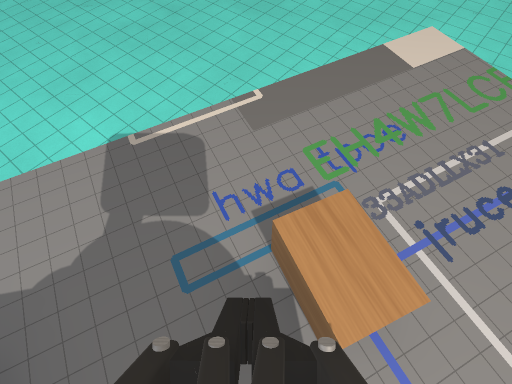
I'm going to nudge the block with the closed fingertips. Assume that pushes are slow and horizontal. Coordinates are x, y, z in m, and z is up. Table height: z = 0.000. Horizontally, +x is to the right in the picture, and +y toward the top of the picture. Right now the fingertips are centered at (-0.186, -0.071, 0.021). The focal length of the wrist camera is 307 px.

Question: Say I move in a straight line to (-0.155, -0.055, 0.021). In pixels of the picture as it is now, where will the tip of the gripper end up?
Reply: (325, 274)

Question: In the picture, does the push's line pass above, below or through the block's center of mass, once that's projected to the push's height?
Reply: Through it

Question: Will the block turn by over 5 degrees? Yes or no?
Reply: No
